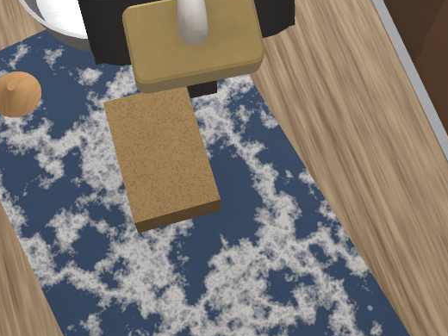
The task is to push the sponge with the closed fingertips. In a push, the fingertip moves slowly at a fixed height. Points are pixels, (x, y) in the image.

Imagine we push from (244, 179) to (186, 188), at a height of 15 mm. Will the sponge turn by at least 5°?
Yes
